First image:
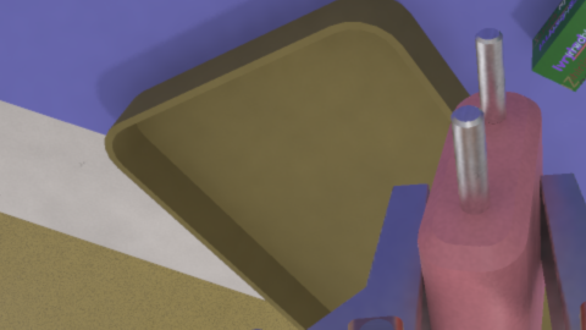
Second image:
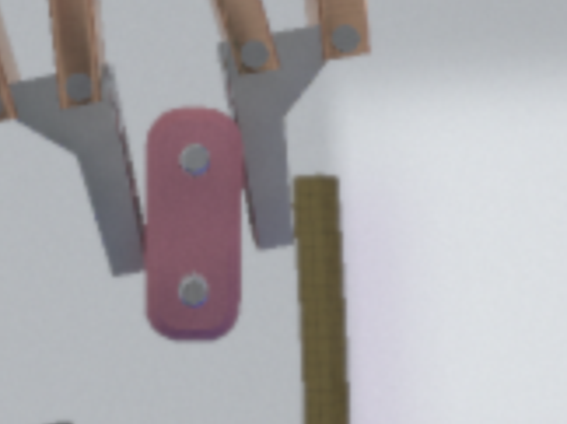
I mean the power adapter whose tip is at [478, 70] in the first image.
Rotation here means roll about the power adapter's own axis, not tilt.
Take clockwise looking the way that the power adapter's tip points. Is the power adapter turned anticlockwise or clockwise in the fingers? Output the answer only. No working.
Anticlockwise

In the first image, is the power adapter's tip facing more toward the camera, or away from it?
Toward
